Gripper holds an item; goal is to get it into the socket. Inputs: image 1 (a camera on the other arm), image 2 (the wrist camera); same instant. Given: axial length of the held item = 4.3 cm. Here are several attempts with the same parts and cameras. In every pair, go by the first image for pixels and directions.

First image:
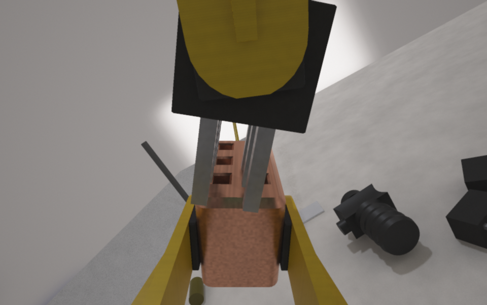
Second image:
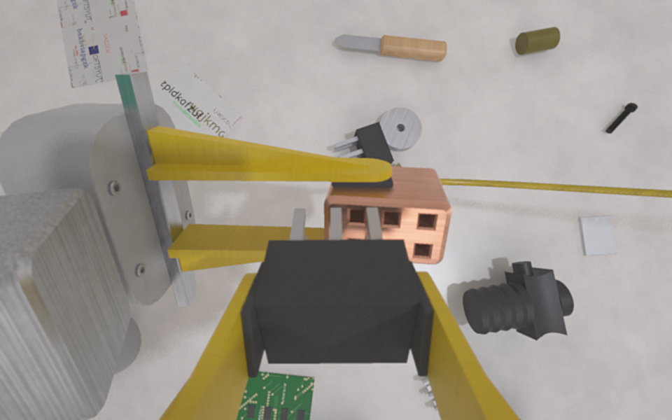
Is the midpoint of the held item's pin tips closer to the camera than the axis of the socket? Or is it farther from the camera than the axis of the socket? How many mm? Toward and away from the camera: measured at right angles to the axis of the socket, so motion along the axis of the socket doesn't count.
Closer, 18.8 mm
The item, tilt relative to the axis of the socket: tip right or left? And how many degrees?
Left, 9.2°
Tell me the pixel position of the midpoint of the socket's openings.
(240, 160)

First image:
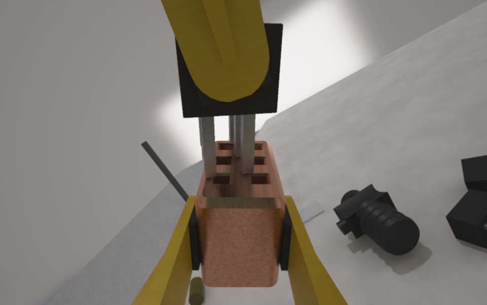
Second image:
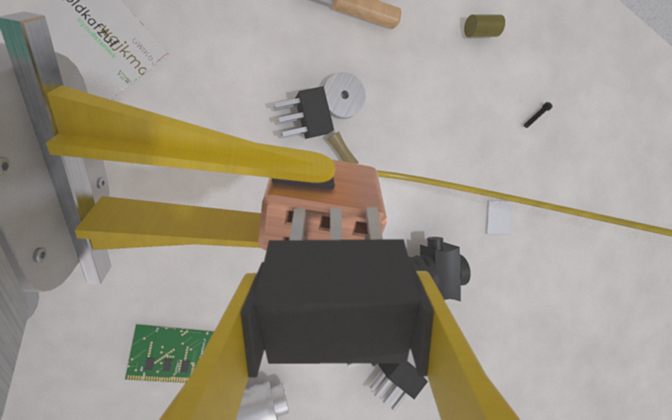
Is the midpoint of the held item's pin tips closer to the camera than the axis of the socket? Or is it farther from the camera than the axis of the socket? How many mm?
Farther, 2.6 mm
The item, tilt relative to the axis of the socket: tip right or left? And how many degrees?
0.0°
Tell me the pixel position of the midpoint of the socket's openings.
(240, 160)
